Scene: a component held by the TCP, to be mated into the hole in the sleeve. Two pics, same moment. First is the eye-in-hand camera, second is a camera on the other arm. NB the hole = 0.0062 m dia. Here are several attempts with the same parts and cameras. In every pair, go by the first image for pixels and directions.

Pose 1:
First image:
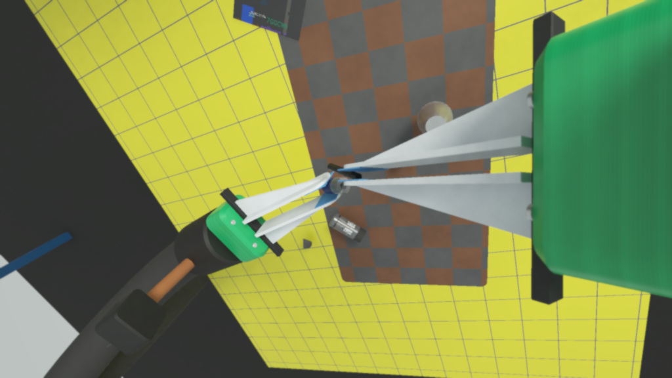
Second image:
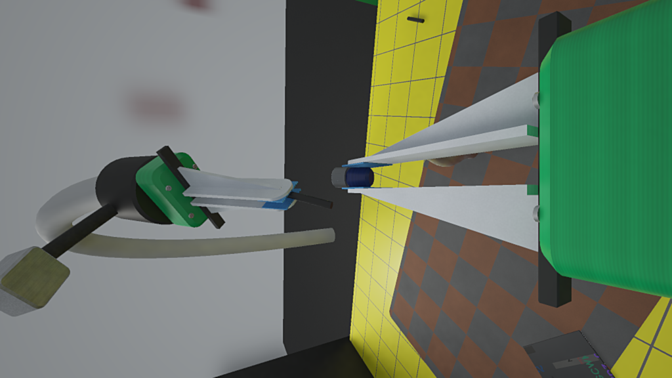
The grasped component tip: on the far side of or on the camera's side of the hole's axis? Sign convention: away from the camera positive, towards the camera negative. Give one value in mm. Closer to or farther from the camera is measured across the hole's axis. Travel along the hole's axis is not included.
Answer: -12
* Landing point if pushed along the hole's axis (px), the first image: [328, 166]
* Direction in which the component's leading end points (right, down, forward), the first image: [-0.51, -0.27, 0.82]

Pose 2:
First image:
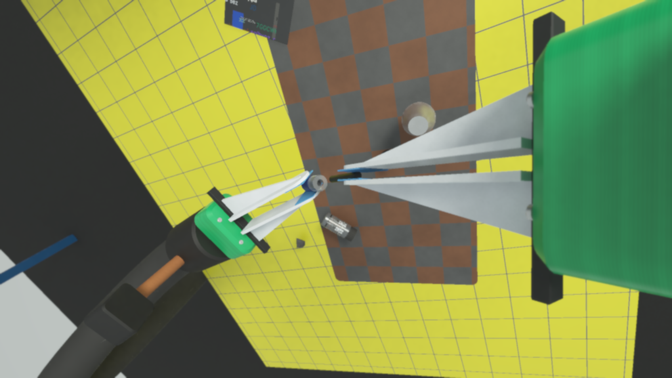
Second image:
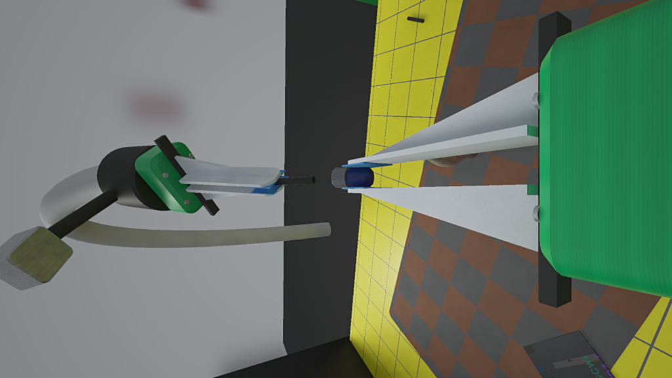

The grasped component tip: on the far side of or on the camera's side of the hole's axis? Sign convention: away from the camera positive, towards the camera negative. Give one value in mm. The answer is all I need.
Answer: 0
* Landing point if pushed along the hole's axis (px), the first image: [320, 180]
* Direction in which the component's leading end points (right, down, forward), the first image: [-0.47, 0.02, 0.88]

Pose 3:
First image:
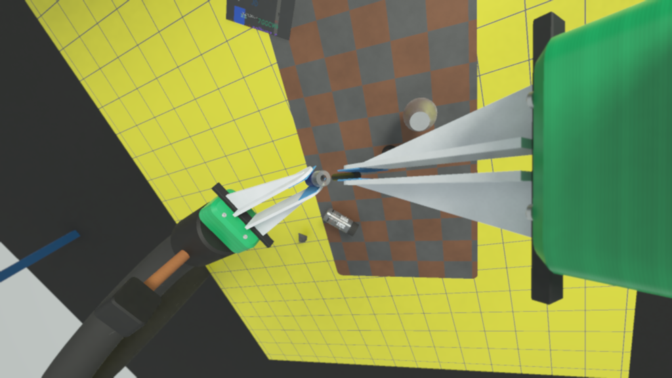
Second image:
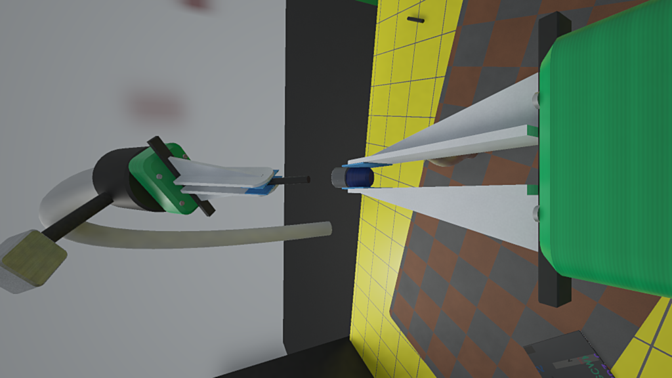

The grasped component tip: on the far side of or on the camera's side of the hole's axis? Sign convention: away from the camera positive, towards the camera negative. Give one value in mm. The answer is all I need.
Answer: -2
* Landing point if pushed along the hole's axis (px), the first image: [321, 178]
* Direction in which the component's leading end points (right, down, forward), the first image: [-0.41, -0.03, 0.91]

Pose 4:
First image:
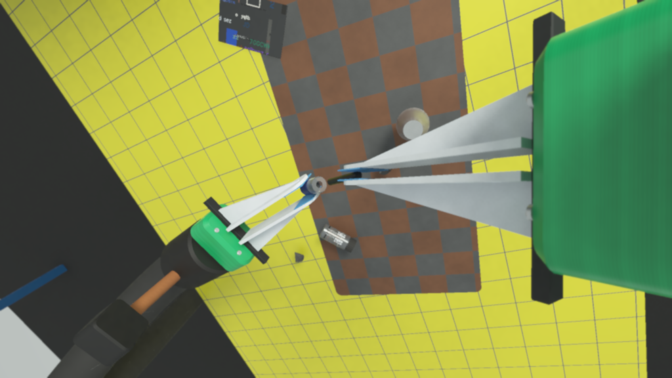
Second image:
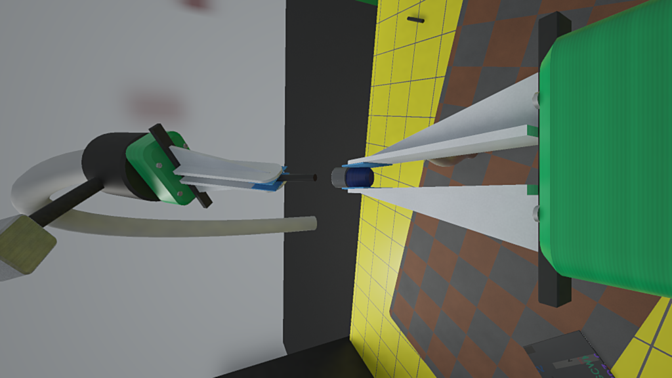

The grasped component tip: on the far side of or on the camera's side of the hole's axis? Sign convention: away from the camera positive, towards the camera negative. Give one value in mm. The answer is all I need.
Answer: 0
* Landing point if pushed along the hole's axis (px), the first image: [319, 184]
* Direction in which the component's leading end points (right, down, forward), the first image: [-0.51, 0.09, 0.85]
